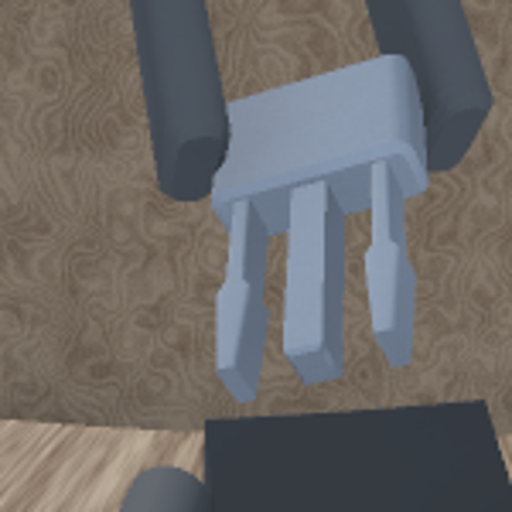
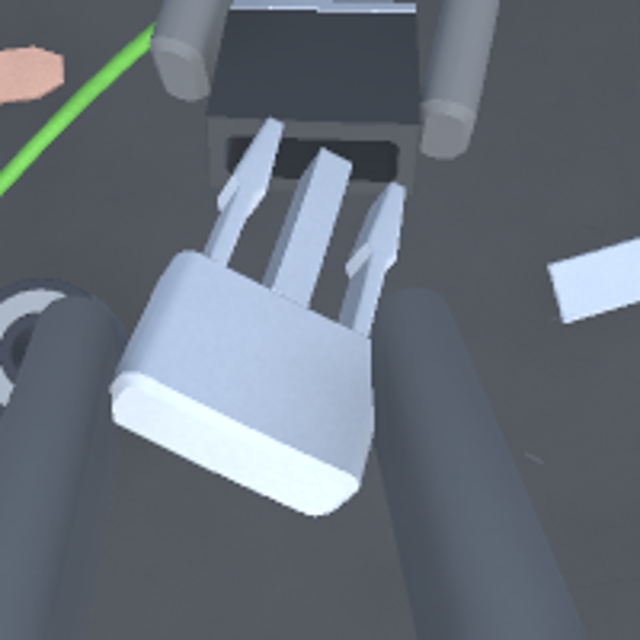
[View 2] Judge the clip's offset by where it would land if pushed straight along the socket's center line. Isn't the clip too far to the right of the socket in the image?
Yes
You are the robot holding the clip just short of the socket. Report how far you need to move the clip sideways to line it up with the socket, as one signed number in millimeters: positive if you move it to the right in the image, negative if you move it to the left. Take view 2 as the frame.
-2.0 mm
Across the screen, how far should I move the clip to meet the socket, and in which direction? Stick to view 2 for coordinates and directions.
2.0 mm to the left
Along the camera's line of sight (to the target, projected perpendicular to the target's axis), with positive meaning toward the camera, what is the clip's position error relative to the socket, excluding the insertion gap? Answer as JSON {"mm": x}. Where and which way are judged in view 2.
{"mm": 4.4}
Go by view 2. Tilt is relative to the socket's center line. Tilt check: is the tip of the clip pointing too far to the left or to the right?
right
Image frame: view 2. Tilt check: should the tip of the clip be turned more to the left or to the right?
left
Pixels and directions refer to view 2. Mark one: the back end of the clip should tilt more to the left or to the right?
right
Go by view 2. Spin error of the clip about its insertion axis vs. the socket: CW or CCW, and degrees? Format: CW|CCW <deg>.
CW 26
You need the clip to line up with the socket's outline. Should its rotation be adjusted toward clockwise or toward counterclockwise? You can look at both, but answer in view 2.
It should be adjusted toward counterclockwise.
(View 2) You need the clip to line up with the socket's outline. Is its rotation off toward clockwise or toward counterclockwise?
It's off toward clockwise.
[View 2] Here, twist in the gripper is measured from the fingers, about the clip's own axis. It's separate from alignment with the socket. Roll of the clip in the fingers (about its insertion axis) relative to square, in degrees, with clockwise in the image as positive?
26°
